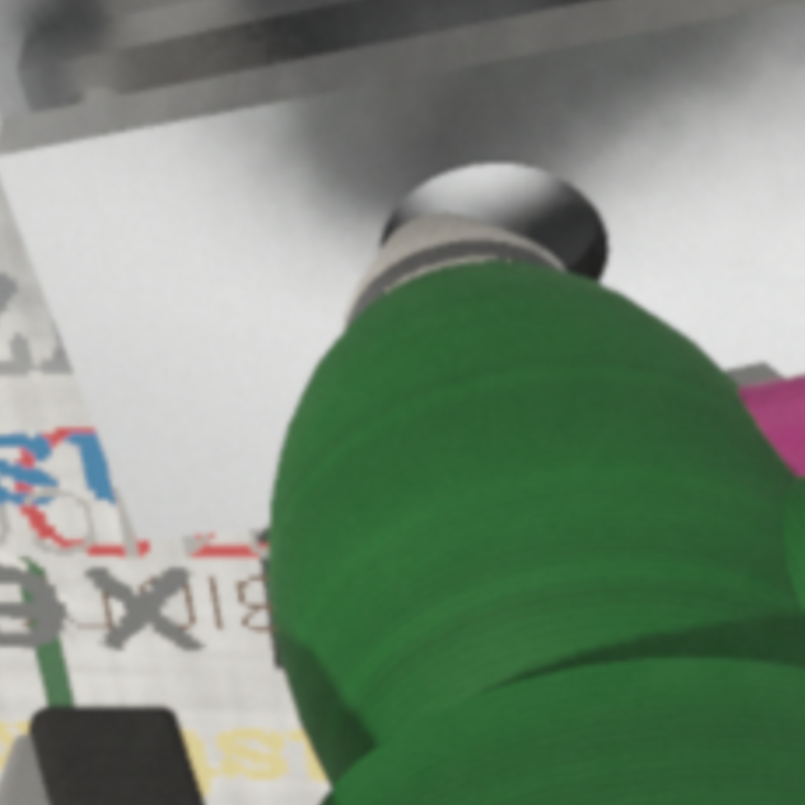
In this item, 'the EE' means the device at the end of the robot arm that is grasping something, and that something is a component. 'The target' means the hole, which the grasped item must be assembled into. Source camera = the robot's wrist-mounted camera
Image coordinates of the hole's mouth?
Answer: (492, 254)
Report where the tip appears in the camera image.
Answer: (438, 259)
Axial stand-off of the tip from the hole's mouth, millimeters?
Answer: 6 mm
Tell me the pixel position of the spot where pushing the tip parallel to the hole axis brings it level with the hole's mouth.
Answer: (435, 206)
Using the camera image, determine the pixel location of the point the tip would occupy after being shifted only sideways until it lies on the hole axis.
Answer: (497, 307)
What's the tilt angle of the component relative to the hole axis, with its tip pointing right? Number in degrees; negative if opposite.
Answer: -8
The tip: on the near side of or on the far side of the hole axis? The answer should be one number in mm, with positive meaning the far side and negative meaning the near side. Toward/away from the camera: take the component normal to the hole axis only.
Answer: -5
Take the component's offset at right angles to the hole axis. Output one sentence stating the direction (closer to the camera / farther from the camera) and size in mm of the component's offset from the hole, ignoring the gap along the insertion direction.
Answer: The component is 5 mm closer to the camera.
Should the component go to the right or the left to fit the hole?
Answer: It should go to the right.
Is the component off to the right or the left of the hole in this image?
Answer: The left
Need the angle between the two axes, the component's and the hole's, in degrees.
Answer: 8
